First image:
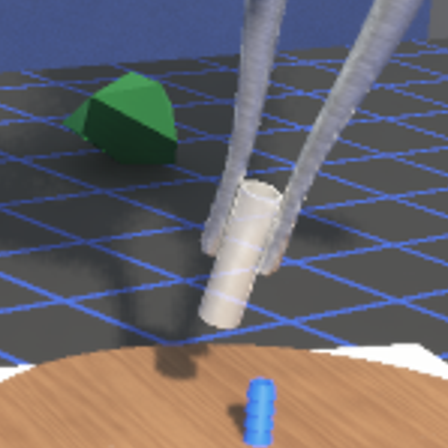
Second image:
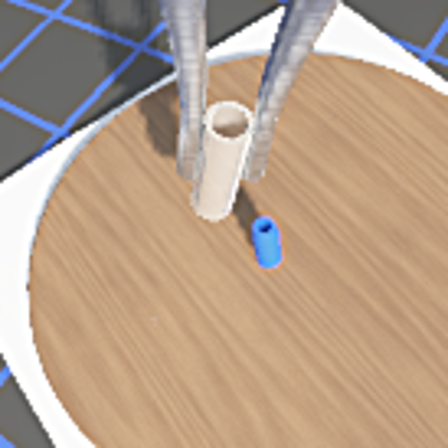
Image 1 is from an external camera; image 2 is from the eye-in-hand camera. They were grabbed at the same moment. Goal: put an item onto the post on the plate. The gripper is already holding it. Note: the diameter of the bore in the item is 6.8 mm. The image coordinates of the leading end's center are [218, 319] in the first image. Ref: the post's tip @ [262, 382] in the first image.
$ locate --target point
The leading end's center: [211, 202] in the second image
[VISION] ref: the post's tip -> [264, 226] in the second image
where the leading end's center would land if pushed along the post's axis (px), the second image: [219, 234]
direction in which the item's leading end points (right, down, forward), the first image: [-0.37, 0.81, 0.45]
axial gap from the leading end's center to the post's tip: 13.1 mm
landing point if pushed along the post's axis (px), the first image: [214, 377]
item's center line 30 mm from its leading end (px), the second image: [228, 126]
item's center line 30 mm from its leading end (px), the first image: [260, 196]
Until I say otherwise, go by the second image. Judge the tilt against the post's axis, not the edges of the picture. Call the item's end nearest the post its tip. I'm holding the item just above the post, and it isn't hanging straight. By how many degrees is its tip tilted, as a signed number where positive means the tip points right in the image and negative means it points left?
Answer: -13°
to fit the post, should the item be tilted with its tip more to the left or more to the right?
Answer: right
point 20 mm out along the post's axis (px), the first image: [269, 293]
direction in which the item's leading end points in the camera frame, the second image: [0.00, 0.36, 0.93]
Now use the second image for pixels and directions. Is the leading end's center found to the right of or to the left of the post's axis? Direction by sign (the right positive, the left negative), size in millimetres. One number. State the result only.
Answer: -10.2
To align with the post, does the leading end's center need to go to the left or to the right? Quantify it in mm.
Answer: right, 10.2 mm
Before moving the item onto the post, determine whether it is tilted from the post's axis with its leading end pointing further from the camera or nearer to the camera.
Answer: further
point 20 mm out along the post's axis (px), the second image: [255, 174]
